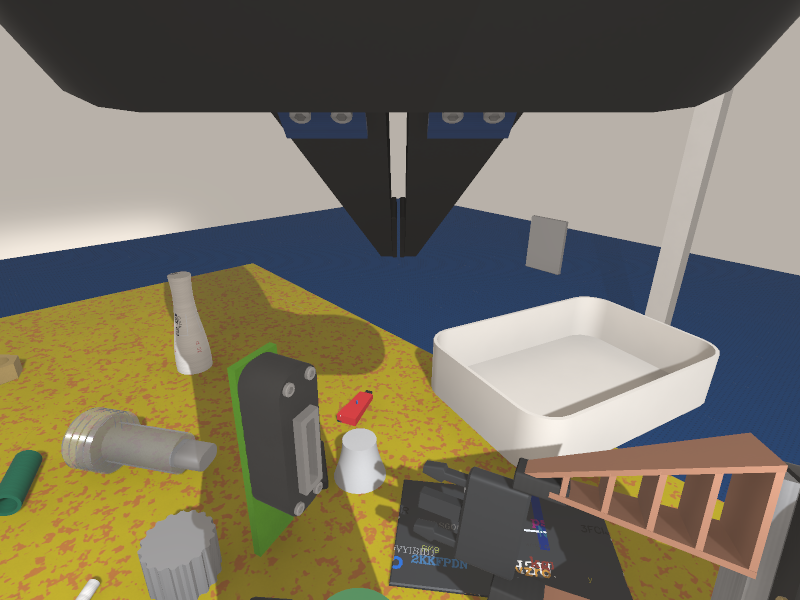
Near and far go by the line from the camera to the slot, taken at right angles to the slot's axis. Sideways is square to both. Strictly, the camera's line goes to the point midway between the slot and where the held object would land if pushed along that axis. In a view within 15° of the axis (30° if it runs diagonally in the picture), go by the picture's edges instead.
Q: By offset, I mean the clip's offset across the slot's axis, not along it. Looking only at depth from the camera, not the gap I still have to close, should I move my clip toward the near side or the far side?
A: Toward the far side.
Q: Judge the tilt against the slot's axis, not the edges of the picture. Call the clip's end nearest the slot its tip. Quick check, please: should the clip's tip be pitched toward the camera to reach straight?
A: No
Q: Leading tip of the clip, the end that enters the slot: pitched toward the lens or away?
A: Toward the lens
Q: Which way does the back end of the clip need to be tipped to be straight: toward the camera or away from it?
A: The back end needs to be tipped toward the camera.
